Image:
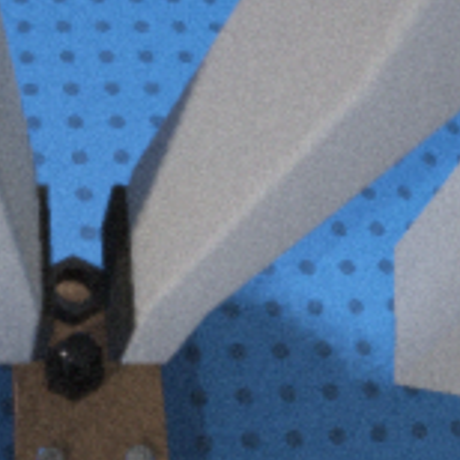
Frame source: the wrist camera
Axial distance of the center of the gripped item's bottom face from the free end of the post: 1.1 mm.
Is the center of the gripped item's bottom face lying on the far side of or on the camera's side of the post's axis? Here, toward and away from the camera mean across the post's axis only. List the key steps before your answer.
Lower end at [71, 298], post at [80, 347]
Gap along the axis ≈ 1.1 mm
Pushed straight on, it lands at [70, 301]
Its miss has a component of 42.6 px away from the camera
Scale that way ≈ 5.52 px/mm
Offset = 42.6 / 5.52 = 7.7 mm
=> Far side

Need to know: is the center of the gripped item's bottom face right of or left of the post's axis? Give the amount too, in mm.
Left, 3.4 mm
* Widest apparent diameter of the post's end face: 35 px
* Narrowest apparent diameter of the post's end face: 32 px
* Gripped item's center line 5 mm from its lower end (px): [74, 284]
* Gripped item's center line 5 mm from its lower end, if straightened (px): [74, 285]
